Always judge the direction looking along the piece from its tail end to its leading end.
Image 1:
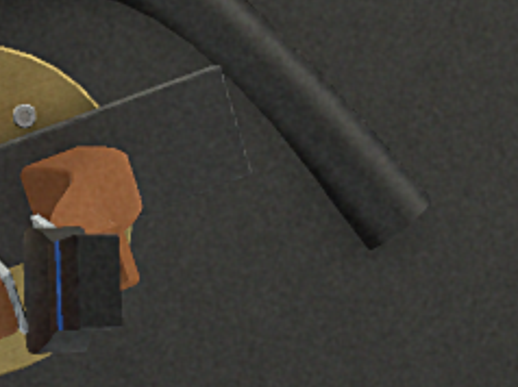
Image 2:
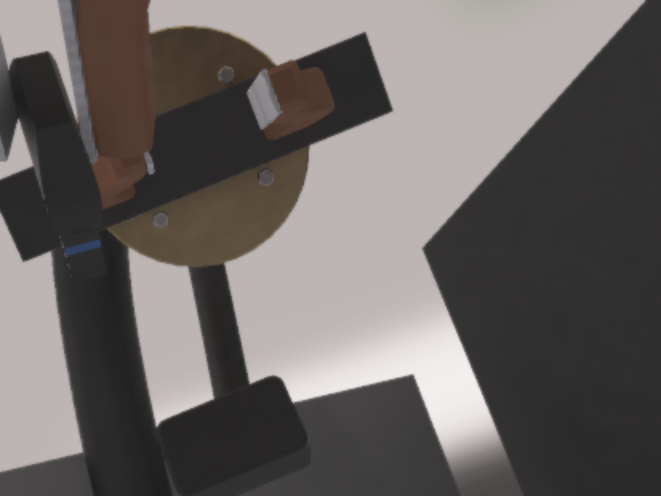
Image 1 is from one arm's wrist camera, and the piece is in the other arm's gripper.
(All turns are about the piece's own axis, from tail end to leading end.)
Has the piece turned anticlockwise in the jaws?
Yes

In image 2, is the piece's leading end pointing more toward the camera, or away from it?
Away
